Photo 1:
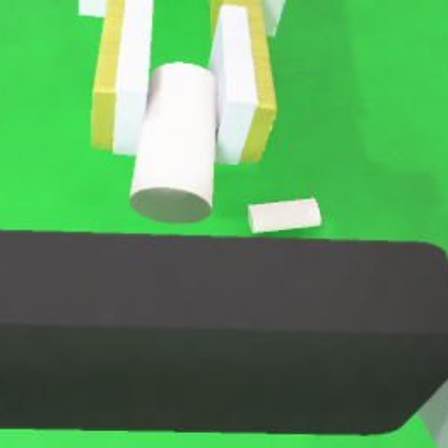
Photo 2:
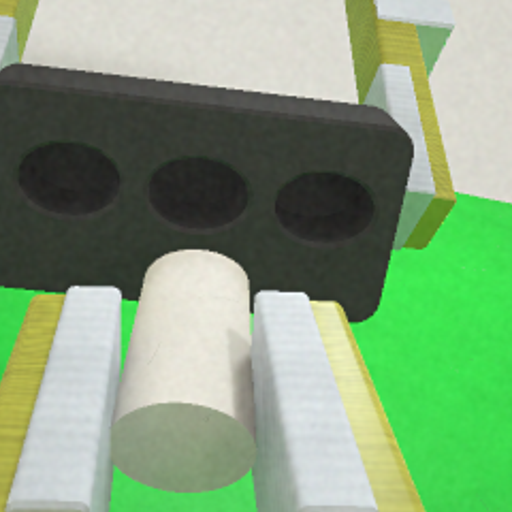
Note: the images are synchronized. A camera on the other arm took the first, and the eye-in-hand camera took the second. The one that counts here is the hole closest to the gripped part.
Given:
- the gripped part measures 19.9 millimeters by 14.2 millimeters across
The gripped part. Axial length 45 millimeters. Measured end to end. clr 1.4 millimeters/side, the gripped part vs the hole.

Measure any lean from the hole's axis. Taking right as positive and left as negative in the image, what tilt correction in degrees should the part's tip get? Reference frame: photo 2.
-4°
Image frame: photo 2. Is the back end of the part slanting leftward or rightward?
It slants leftward.
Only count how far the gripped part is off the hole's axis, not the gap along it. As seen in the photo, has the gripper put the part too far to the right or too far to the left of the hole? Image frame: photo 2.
It has put it too far to the left.
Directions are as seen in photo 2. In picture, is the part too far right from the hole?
No
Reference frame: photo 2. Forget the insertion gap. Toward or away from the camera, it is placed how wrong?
Too far away from the camera
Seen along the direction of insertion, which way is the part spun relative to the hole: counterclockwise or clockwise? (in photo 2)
It's spun counterclockwise.
